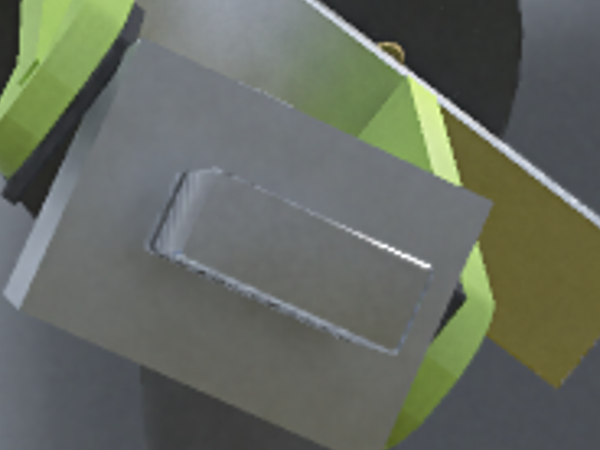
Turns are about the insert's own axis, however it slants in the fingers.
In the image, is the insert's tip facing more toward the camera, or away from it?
Toward
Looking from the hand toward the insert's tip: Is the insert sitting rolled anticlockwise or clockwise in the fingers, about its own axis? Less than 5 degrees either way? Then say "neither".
Clockwise
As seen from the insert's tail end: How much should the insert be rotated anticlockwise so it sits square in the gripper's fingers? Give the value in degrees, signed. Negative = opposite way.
11.9
